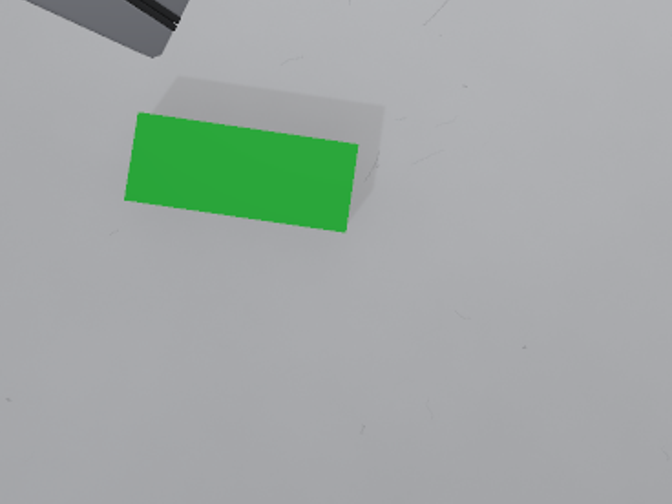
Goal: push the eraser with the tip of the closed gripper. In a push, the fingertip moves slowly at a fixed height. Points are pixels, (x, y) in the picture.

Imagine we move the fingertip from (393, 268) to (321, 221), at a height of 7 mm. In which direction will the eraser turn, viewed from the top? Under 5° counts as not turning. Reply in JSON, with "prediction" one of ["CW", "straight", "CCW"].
{"prediction": "straight"}
